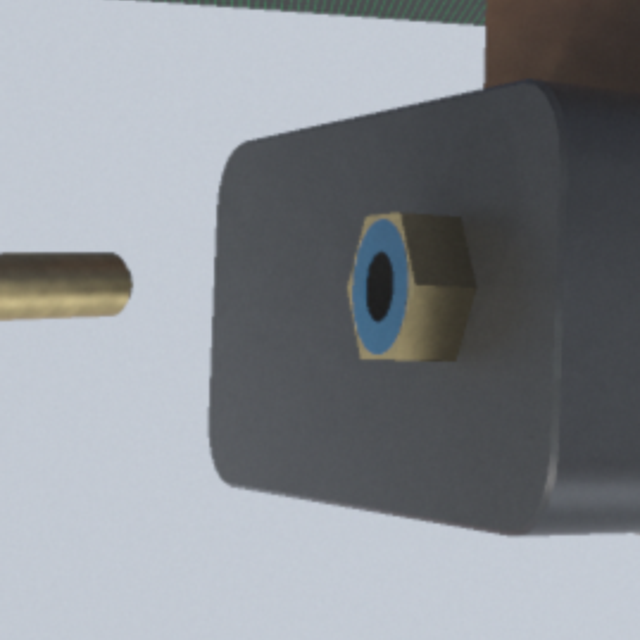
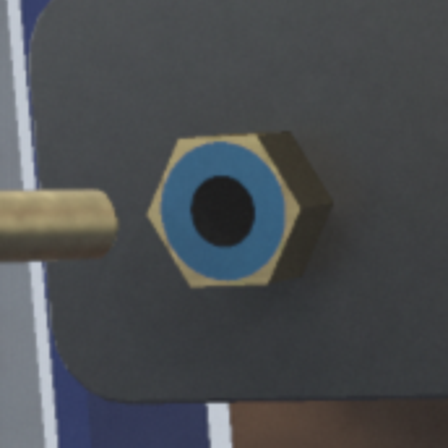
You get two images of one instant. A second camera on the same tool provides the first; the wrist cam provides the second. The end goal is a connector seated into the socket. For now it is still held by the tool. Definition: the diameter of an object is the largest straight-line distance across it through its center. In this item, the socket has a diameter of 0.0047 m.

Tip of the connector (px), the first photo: (118, 283)
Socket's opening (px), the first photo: (380, 286)
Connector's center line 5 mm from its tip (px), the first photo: (46, 285)
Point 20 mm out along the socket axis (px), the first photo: (64, 271)
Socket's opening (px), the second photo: (223, 211)
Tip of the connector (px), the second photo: (103, 224)
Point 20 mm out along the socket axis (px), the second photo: (27, 241)
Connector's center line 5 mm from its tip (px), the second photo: (24, 226)
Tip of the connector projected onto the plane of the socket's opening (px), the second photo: (253, 202)
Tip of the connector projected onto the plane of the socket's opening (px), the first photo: (366, 295)

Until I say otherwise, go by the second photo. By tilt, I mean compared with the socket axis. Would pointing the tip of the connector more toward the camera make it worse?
Yes

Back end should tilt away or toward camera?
toward

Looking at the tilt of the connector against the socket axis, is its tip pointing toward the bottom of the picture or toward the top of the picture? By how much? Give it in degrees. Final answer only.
Down, 6.0°

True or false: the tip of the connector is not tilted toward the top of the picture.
True

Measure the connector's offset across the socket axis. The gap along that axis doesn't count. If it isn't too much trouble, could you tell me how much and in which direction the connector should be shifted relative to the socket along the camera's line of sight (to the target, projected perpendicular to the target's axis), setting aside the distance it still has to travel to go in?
2 mm away from the camera

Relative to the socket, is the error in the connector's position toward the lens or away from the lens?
Toward the lens

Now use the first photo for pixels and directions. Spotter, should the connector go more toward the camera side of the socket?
Yes
